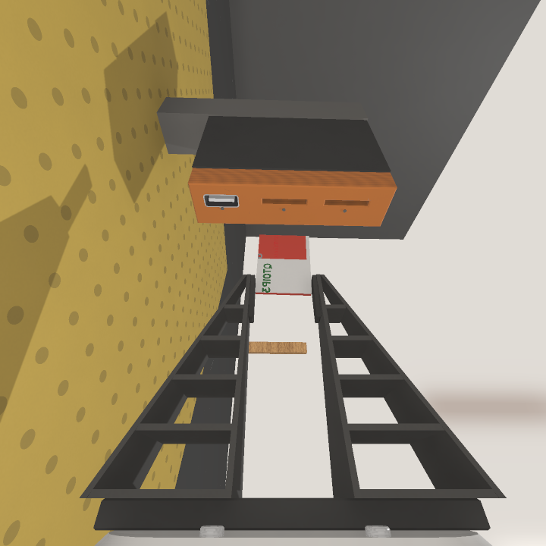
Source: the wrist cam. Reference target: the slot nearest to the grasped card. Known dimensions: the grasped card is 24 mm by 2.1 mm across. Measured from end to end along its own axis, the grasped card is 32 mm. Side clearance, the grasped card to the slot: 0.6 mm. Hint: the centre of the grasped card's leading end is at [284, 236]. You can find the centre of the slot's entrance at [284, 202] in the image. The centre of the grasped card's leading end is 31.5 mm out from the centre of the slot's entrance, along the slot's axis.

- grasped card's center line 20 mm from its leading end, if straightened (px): [285, 268]
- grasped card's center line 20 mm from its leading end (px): [283, 270]

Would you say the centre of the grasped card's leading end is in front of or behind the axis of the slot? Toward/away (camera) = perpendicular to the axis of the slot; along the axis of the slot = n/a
in front

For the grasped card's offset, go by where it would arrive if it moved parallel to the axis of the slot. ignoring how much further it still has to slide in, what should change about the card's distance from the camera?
make it farther
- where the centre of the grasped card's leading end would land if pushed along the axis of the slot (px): [282, 196]

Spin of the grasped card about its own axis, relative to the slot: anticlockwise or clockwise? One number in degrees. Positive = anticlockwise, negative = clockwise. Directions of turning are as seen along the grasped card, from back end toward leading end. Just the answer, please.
+1
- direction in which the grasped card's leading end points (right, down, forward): [0.03, -0.84, 0.54]

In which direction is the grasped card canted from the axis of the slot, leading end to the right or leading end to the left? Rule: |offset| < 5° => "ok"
ok

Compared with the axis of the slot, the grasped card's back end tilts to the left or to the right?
left
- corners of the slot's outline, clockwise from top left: [262, 199], [306, 200], [306, 205], [262, 204]
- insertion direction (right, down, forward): [0.00, -0.79, 0.62]

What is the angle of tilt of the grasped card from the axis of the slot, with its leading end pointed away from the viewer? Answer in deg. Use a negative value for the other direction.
-5

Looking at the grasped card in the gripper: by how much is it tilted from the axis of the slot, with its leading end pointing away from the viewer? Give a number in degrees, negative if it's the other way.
-5
